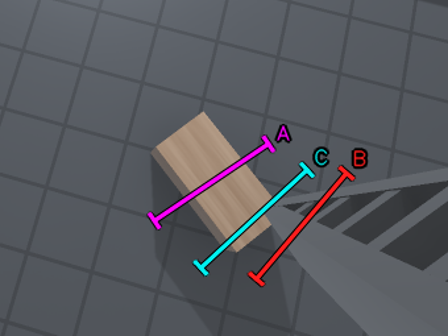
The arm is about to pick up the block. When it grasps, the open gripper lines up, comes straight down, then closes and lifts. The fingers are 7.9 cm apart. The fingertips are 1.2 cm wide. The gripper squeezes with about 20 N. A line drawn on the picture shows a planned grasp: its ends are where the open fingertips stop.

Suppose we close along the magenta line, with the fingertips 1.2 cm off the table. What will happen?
It's held firmly, and lifts cleanly.
